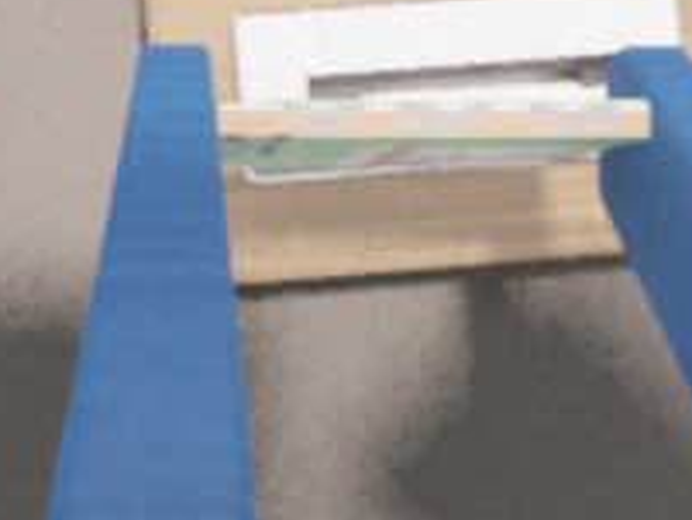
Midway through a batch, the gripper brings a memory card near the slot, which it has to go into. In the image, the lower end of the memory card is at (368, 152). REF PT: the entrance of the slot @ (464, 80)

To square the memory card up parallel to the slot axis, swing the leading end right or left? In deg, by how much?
1 degree left
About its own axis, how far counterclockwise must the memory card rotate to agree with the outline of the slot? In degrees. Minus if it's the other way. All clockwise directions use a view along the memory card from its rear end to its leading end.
4
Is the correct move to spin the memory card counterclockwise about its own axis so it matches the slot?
yes
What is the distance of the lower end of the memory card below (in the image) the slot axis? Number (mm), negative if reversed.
6.2
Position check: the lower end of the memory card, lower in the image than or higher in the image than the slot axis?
lower
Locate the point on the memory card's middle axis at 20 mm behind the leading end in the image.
(405, 133)
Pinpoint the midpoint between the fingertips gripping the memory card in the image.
(406, 117)
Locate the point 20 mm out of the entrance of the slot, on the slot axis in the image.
(514, 52)
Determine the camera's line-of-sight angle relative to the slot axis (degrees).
11
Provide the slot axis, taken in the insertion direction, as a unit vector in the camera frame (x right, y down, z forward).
[-0.05, 0.11, 0.99]
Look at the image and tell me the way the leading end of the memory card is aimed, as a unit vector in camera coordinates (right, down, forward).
[-0.04, 0.11, 0.99]
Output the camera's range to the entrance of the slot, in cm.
15.0 cm
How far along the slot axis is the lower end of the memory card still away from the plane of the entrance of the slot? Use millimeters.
Can't tell exactly when looking along the axis: probably 0 to 14 mm. A side view would settle it.
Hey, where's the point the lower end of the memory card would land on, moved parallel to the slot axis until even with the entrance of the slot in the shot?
(352, 160)
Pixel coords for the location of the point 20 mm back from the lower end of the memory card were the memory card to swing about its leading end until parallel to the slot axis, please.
(408, 133)
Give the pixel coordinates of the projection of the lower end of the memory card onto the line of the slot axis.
(488, 66)
